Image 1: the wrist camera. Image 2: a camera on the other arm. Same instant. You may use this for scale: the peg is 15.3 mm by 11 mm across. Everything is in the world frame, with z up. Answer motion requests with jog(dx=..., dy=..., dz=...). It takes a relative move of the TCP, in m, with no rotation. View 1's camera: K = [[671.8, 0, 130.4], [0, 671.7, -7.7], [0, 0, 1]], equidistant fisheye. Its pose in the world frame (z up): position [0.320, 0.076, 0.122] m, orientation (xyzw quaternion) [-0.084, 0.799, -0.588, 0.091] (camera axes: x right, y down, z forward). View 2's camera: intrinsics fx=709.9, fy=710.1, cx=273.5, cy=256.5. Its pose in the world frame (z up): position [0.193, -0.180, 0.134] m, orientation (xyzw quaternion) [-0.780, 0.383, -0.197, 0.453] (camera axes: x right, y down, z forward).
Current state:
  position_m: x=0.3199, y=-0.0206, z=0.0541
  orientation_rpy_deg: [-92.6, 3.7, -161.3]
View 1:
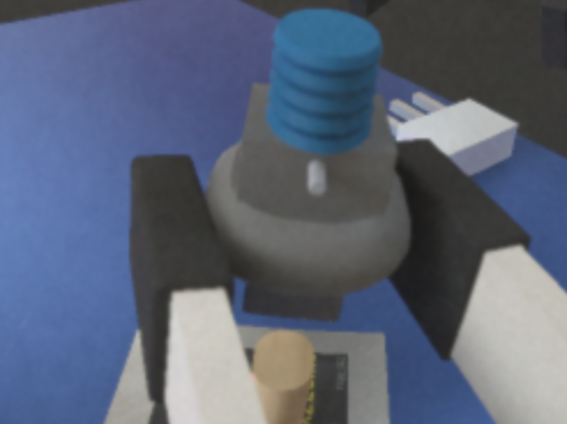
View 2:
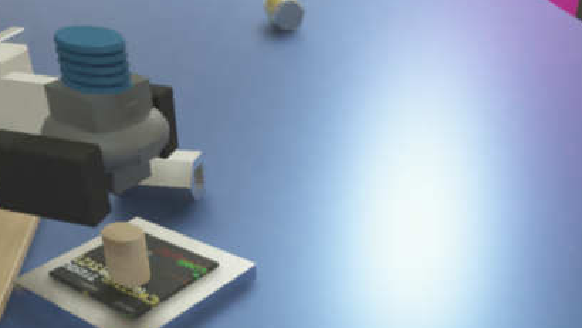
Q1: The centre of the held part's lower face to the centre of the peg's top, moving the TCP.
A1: jog(dx=-0.0001, dy=0.0002, dz=-0.0197)
